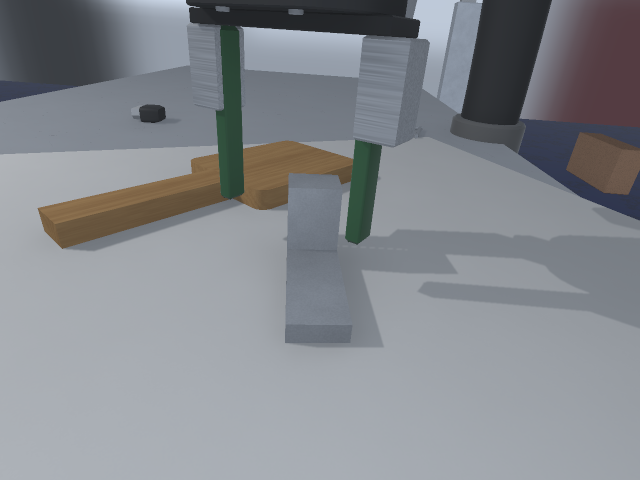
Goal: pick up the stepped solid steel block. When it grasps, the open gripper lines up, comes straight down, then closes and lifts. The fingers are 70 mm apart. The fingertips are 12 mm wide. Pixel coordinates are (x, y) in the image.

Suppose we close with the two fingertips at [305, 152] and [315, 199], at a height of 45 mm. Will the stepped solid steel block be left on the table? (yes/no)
yes
